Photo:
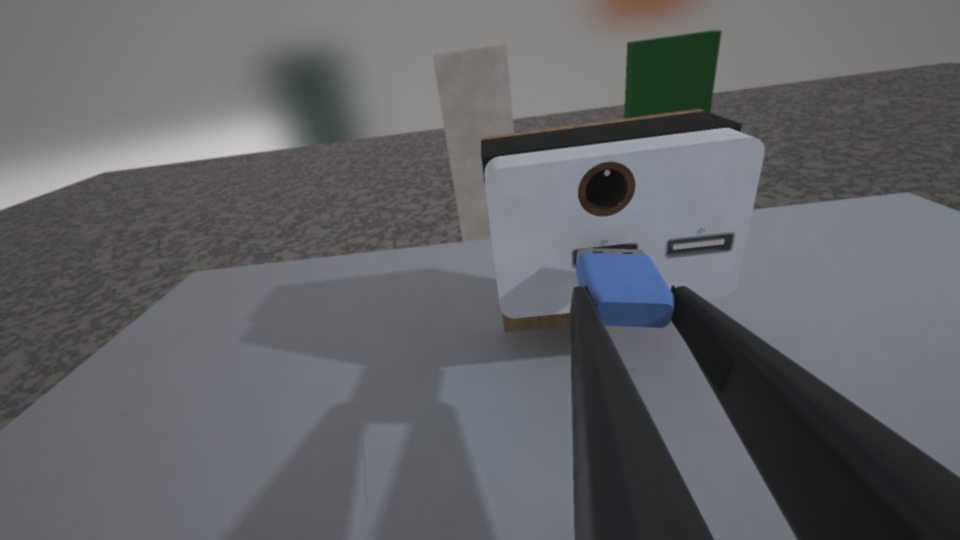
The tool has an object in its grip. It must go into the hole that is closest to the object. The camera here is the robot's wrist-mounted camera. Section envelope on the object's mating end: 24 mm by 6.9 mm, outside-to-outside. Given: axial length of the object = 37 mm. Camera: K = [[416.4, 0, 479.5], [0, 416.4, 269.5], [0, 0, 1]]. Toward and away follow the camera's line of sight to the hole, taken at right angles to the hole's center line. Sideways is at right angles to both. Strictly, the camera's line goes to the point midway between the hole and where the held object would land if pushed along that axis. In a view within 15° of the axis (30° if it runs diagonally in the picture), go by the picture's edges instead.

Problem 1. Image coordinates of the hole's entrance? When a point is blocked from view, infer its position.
(604, 255)
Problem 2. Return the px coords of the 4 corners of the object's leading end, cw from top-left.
(577, 247), (643, 249), (640, 265), (575, 263)
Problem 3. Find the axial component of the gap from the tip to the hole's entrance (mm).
6 mm
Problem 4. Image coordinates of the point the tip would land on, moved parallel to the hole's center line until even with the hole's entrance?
(605, 249)
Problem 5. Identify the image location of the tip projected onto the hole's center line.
(608, 263)
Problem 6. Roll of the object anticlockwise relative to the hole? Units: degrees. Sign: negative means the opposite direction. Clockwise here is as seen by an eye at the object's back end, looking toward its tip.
-7
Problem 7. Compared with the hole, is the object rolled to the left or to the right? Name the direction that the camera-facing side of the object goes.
right
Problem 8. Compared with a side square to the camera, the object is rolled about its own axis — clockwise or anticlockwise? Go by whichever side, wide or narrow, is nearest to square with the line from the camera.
clockwise
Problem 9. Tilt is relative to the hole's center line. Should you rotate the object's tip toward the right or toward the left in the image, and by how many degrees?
Toward the left, 4°
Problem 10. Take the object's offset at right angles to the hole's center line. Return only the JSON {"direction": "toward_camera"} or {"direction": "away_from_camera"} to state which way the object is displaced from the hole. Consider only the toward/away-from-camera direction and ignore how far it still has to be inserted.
{"direction": "toward_camera"}
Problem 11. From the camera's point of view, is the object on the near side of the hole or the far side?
The near side.
